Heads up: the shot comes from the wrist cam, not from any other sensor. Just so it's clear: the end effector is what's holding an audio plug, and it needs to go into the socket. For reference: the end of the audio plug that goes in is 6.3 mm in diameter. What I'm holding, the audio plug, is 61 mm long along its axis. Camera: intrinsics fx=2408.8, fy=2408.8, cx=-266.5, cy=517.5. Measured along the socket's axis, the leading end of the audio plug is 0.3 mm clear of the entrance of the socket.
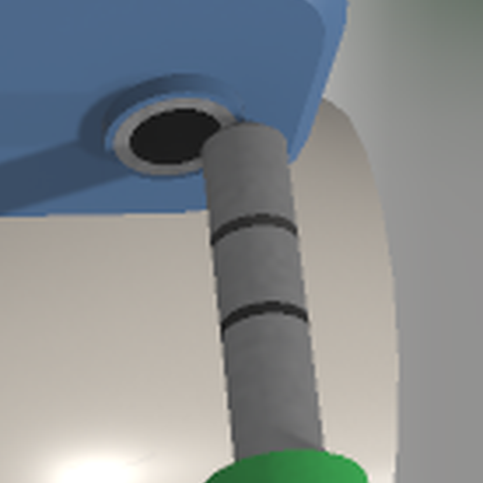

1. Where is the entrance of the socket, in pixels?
(175, 137)
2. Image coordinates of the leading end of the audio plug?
(242, 138)
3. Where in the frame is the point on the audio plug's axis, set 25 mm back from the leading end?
(275, 426)
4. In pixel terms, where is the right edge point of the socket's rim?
(221, 128)
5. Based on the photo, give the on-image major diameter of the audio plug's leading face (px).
59 px
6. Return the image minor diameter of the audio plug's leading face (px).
33 px
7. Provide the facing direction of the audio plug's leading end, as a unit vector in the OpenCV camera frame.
[0.00, -0.89, 0.45]
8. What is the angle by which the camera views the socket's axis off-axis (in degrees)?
52.9°
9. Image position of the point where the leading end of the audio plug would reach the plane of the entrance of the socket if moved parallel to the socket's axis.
(242, 135)
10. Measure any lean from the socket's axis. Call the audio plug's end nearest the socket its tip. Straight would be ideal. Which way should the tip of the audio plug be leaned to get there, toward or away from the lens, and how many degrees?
Away from the lens, 2.0°
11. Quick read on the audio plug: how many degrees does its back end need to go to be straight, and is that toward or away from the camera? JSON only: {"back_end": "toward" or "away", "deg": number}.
{"back_end": "toward", "deg": 2.0}
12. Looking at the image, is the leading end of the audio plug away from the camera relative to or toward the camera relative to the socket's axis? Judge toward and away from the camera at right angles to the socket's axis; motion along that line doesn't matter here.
Away
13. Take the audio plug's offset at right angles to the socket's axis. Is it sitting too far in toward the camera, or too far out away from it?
Too far out away from it
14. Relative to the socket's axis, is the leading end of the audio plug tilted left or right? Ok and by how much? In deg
Right, 2.2°
